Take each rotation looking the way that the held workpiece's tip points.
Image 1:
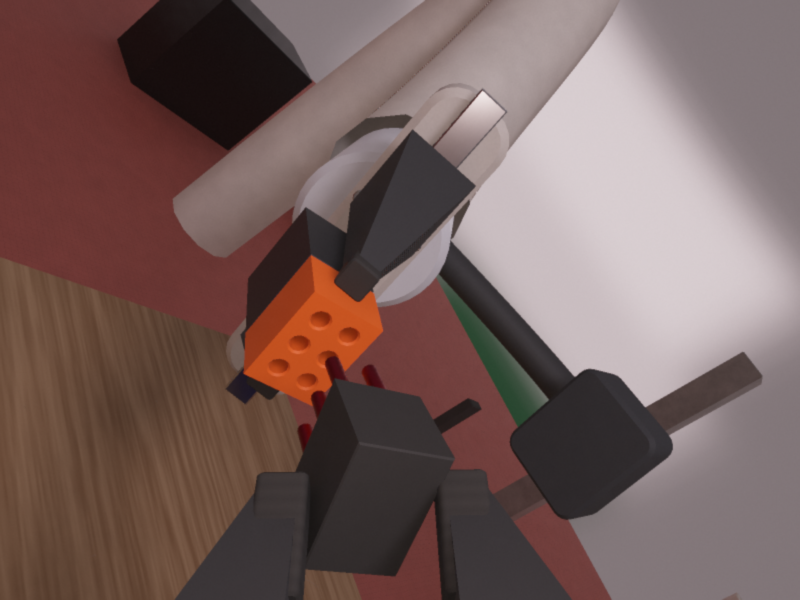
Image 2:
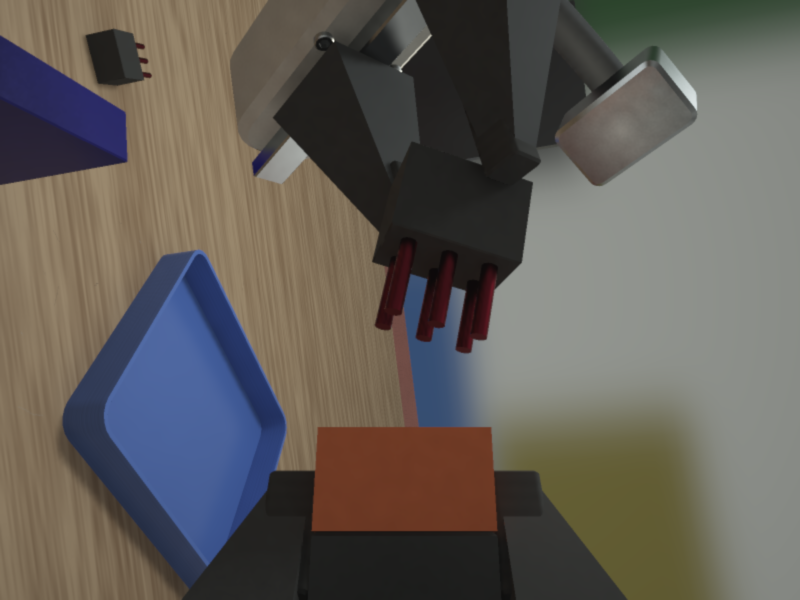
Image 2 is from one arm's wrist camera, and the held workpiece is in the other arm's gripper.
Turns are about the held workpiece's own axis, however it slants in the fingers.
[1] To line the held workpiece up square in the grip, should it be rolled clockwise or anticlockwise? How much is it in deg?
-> 23° anticlockwise
